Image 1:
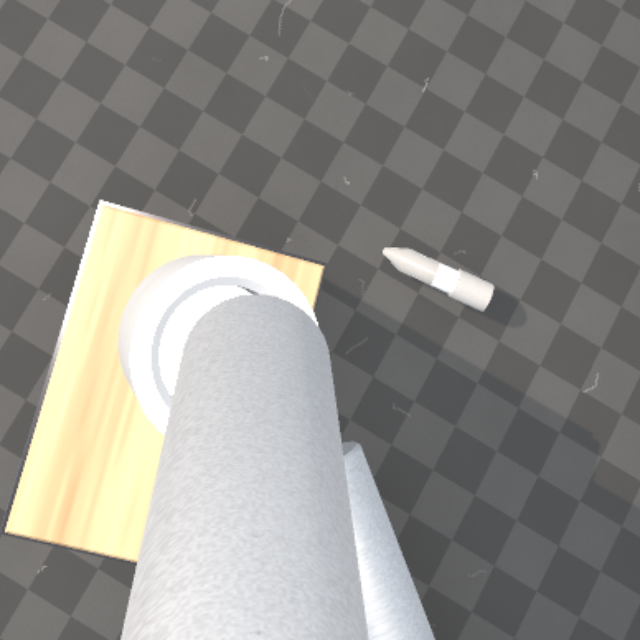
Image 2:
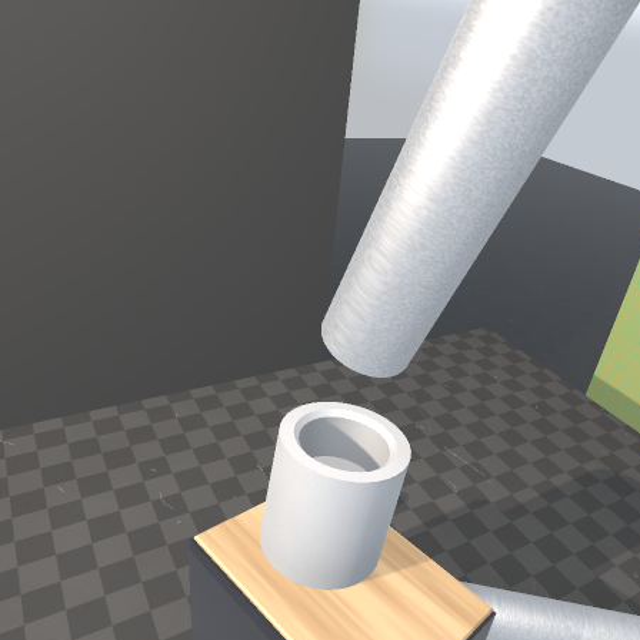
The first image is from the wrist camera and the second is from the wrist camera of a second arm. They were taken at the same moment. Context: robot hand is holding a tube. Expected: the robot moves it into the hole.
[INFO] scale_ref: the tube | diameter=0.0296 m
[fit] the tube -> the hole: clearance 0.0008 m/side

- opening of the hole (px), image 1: [227, 354]
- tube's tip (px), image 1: [255, 366]
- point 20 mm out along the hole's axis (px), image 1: [242, 363]
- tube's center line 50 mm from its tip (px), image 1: [250, 498]
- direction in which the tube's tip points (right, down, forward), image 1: [-0.01, -0.11, 0.99]
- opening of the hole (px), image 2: [345, 438]
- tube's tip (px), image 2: [366, 340]
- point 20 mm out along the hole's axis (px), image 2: [358, 387]
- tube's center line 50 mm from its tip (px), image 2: [439, 206]
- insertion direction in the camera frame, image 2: [-0.21, 0.89, 0.41]
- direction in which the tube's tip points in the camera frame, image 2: [-0.36, 0.68, 0.64]
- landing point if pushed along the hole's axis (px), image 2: [342, 436]
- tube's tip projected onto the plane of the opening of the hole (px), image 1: [227, 349]
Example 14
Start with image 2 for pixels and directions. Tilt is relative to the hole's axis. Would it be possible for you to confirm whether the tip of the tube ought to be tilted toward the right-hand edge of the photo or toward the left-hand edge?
It ought to be tilted toward the right-hand edge.
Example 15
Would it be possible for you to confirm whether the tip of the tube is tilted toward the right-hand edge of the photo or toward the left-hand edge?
It is tilted toward the left-hand edge.
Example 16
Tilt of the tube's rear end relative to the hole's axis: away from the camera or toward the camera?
toward
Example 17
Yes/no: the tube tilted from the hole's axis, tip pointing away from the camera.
yes
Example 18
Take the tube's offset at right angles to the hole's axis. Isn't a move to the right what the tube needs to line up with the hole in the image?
Yes
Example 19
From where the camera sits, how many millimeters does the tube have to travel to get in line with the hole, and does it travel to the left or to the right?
1.1 mm, to the right
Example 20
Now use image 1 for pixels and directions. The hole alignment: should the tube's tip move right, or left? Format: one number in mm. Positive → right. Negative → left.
+0.1
